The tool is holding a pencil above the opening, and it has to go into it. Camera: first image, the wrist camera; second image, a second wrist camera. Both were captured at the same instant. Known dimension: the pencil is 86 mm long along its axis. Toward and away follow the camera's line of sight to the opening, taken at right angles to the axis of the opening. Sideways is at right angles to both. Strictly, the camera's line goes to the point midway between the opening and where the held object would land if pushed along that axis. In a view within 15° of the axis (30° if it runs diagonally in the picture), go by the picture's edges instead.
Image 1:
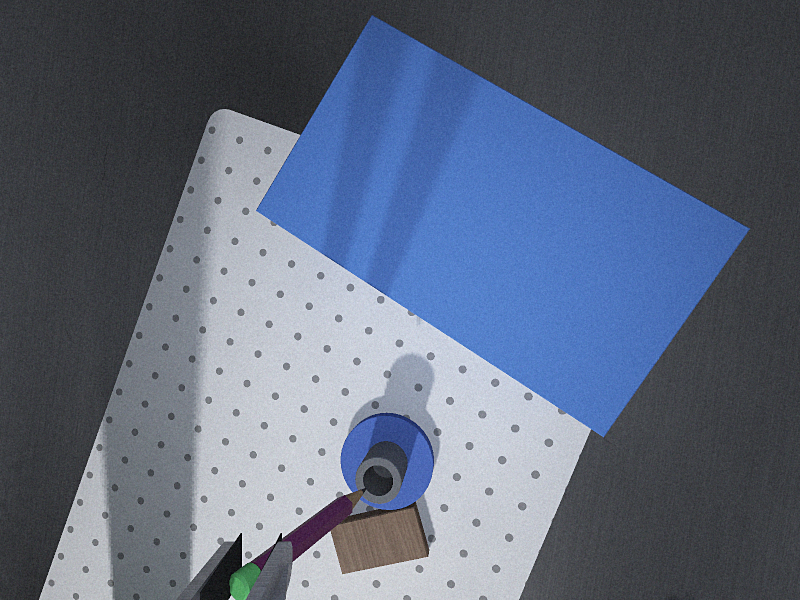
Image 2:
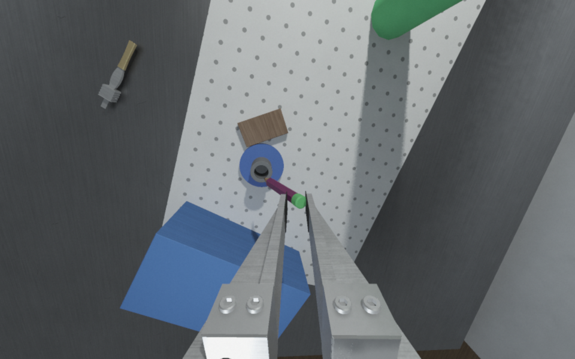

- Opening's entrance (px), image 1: (378, 480)
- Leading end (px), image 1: (365, 489)
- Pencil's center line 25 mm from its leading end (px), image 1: (337, 510)
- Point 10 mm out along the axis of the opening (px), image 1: (374, 488)
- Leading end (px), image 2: (264, 178)
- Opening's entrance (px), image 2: (261, 172)
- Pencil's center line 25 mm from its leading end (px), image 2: (272, 183)
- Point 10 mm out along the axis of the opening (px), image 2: (261, 174)
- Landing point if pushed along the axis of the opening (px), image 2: (264, 174)
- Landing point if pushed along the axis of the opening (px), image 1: (372, 475)
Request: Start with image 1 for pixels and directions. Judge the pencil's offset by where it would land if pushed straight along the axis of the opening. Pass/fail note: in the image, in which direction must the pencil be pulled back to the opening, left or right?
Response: Right
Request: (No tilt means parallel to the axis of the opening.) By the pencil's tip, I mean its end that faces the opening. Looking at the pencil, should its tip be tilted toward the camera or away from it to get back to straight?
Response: away
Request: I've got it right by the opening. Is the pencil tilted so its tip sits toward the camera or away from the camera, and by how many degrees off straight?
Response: Tip toward the camera, 10.5°
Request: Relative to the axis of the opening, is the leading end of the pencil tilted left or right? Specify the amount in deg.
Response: 16.4° right
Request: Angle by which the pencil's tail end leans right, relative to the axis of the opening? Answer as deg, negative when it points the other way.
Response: -16.4
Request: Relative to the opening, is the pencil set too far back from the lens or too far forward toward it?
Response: Too far forward toward the lens, 1 mm.
